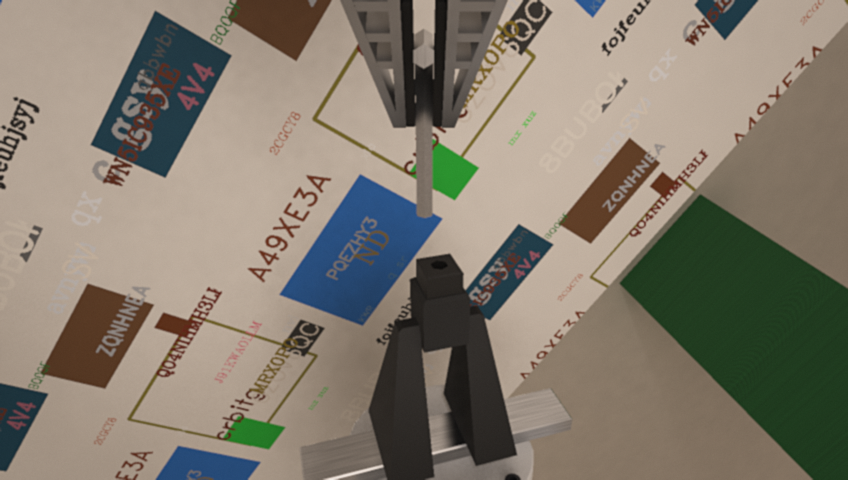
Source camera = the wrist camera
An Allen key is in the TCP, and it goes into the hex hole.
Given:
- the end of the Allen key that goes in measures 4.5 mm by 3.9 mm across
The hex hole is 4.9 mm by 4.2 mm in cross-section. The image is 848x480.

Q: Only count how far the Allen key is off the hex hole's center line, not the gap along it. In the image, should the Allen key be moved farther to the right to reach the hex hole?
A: Yes
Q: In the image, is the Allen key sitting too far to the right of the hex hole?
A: No
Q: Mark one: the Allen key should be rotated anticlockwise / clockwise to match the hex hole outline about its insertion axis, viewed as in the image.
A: anticlockwise
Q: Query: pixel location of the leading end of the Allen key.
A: [424, 214]
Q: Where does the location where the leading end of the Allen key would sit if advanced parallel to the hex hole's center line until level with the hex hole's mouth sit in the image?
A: [425, 265]
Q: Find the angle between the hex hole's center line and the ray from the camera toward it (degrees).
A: 58
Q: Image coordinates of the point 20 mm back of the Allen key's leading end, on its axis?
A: [424, 138]
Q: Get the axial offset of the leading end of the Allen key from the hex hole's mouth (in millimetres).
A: 15.2
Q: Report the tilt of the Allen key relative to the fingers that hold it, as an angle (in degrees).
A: 33
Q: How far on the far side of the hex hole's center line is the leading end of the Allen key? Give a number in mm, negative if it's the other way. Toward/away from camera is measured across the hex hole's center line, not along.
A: -0.3
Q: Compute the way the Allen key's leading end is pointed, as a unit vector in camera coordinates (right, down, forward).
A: [0.00, 0.86, 0.51]
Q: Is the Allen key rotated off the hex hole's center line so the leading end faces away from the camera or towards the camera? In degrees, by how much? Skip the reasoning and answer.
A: 2° away
